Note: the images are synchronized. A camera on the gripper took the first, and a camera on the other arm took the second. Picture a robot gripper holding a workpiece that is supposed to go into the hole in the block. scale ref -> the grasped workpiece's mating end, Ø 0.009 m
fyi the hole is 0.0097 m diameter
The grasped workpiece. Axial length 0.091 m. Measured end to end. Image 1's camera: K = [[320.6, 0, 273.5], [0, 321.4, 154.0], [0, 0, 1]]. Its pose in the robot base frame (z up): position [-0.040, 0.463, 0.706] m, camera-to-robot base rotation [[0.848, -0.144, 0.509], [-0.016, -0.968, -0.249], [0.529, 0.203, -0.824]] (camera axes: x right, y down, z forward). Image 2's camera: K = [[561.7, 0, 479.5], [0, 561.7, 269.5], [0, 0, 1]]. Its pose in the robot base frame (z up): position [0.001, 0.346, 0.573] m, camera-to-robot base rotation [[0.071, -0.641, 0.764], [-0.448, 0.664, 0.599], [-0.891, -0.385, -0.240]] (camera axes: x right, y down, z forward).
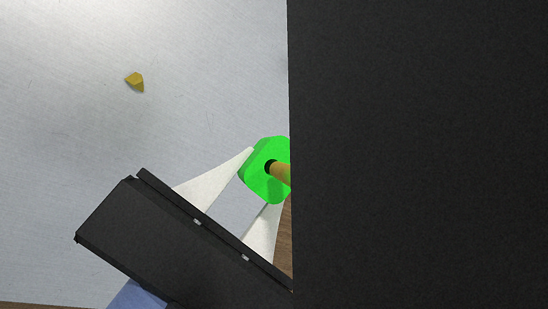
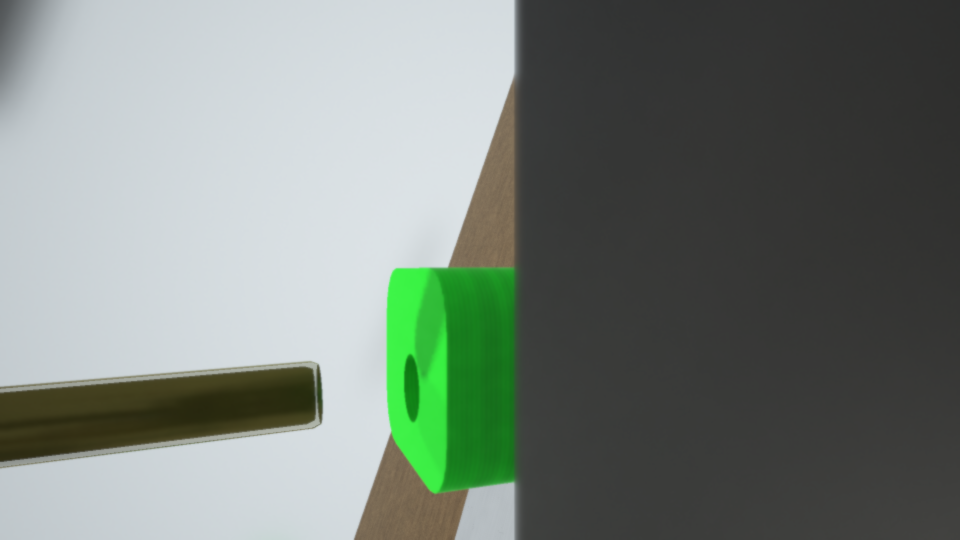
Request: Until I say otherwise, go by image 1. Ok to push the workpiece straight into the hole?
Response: No. Swing the workpiece's tail end 2° to the right, pivoting on its leading end. Then push it straight in.
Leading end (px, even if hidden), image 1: (277, 169)
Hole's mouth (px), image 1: (272, 167)
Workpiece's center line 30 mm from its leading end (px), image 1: (289, 174)
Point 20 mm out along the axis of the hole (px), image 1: (280, 170)
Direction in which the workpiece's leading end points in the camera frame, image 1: [-0.16, -0.03, 0.99]
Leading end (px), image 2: (319, 393)
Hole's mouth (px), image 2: (411, 387)
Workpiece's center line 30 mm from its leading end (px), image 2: (51, 421)
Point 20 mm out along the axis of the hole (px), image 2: (261, 398)
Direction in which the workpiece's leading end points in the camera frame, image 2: [0.93, -0.03, 0.37]
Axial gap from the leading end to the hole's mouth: 13 mm
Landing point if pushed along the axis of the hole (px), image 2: (411, 386)
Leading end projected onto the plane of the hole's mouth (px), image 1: (272, 167)
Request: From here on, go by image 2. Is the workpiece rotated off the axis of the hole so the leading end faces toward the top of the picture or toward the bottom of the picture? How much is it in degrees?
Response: Up, 2°
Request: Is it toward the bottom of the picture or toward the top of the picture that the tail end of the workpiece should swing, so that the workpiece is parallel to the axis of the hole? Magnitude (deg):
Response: Up, 2°
